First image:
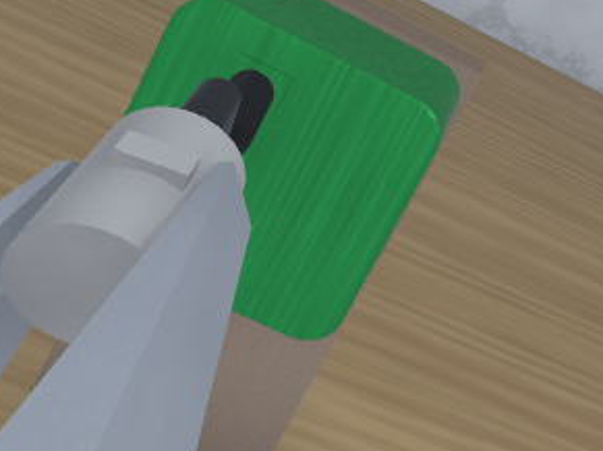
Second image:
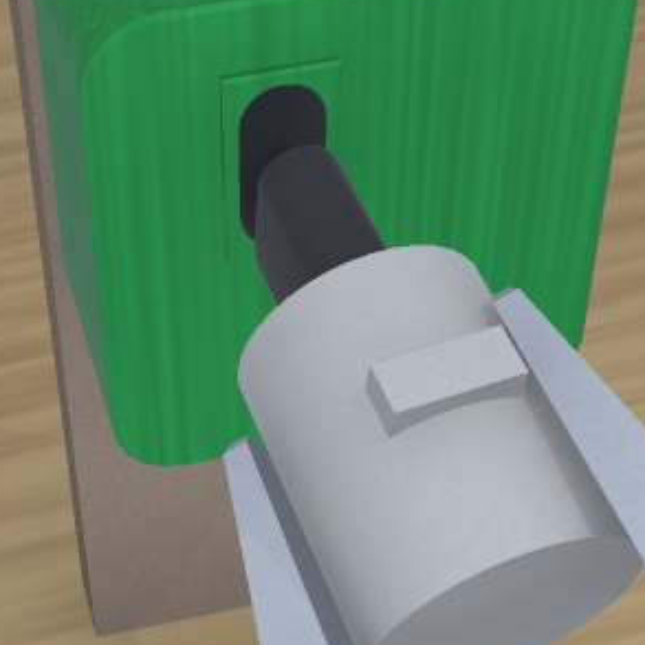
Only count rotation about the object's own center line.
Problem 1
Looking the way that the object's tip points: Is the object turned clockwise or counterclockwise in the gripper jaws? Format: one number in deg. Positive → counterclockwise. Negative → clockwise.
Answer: -27
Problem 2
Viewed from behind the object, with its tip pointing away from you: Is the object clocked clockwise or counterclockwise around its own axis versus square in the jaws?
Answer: Clockwise
